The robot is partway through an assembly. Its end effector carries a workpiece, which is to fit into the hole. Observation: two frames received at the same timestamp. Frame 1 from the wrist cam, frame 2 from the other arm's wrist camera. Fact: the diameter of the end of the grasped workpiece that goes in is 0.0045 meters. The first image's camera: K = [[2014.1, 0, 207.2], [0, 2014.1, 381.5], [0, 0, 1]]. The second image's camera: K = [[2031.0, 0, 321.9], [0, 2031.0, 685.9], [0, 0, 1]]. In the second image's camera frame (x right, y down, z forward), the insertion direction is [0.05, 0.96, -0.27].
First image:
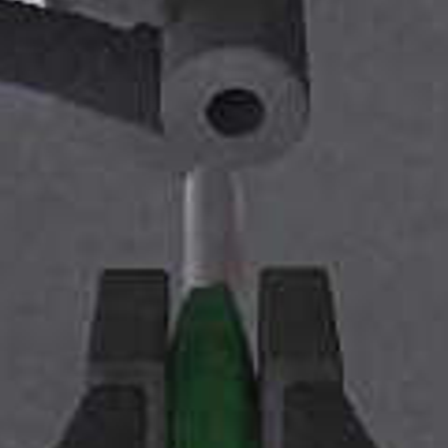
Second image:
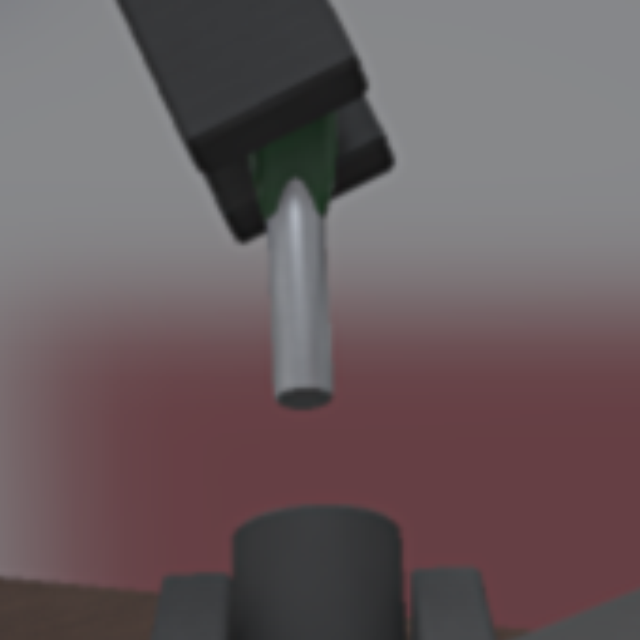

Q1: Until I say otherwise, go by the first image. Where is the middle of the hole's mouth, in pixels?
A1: [235, 112]
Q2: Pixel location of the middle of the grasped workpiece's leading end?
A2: [212, 185]
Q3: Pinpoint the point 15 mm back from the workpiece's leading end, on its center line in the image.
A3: [213, 307]
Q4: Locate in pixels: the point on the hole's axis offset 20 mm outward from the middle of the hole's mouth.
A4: [239, 264]
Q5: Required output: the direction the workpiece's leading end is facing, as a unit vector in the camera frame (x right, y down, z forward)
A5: [0.00, -0.69, 0.72]
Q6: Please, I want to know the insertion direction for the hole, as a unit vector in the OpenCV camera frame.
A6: [0.00, -0.69, 0.72]
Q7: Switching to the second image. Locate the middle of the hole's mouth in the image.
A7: [316, 532]
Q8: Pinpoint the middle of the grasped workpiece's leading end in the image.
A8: [304, 398]
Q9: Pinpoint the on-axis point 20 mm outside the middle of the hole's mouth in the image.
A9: [304, 291]
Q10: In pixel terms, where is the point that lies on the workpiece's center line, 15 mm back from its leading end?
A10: [296, 220]
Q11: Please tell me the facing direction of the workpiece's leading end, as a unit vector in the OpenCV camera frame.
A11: [0.05, 0.96, -0.27]
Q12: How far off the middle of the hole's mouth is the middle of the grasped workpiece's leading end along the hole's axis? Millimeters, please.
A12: 10 mm
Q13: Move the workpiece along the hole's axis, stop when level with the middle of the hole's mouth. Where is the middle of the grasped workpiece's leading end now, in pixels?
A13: [310, 523]
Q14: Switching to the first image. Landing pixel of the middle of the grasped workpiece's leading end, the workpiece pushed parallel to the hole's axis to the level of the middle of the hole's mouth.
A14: [212, 112]
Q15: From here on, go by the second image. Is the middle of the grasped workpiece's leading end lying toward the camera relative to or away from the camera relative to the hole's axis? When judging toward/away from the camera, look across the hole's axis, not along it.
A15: toward
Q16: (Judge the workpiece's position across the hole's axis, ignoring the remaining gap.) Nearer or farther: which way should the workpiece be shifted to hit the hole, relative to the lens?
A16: Farther
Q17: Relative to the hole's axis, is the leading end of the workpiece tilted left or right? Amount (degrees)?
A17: 0°
